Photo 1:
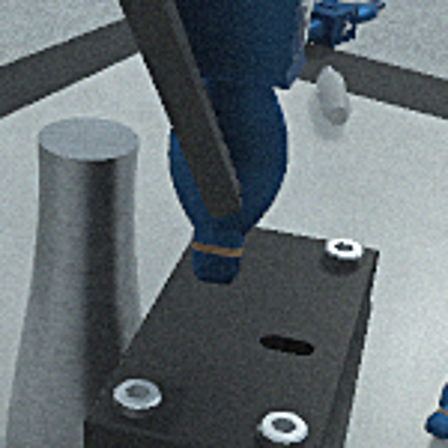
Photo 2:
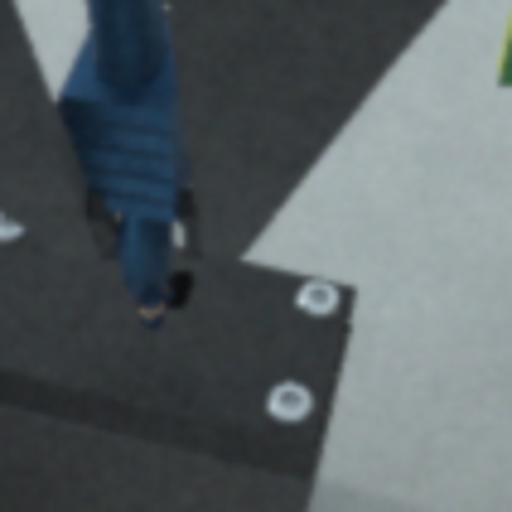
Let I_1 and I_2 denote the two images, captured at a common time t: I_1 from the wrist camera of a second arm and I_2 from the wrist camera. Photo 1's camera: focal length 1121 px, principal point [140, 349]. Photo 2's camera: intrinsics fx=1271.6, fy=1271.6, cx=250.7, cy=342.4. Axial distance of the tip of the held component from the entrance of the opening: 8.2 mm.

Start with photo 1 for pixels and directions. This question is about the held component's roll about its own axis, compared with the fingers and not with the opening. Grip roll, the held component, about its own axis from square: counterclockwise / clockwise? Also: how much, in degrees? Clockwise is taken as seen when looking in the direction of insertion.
13 degrees clockwise
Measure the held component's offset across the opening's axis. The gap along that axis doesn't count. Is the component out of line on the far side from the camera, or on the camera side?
On the far side from the camera, 2.1 mm.
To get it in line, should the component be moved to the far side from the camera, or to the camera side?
To the camera side, 2.1 mm.
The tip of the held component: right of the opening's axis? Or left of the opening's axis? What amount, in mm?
11.6 mm left
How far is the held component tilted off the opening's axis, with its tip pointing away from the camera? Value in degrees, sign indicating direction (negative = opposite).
-4
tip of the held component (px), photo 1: [213, 279]
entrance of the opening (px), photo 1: [287, 344]
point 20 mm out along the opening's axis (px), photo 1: [305, 222]
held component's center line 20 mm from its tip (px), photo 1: [228, 147]
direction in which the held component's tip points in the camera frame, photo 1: [-0.06, 0.86, 0.51]
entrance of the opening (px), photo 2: [178, 289]
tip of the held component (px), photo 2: [156, 316]
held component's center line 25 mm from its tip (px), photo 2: [144, 198]
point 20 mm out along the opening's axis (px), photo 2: [182, 203]
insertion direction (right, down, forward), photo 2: [-0.07, 0.58, 0.81]
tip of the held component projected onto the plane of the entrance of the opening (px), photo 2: [155, 349]
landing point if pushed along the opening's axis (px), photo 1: [209, 327]
